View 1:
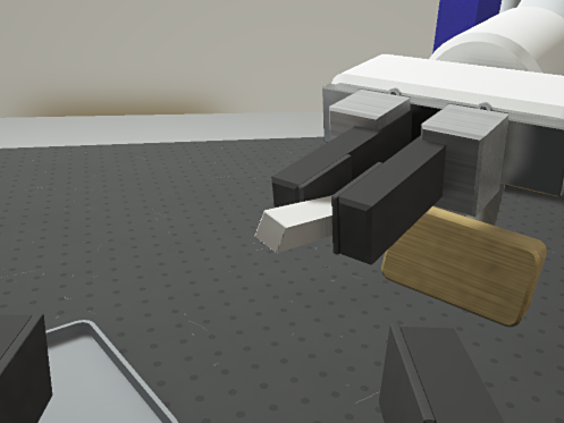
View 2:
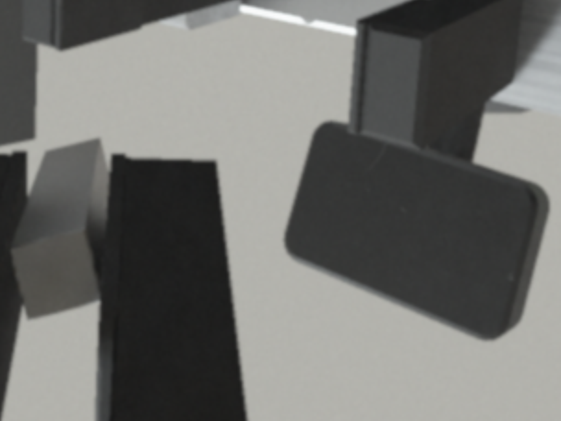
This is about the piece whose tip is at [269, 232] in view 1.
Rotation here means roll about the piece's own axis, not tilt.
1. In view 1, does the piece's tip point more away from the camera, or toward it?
Toward
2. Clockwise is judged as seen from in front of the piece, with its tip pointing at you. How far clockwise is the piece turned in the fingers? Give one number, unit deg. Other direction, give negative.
16.3
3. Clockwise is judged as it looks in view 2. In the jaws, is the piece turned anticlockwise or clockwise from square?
Anticlockwise
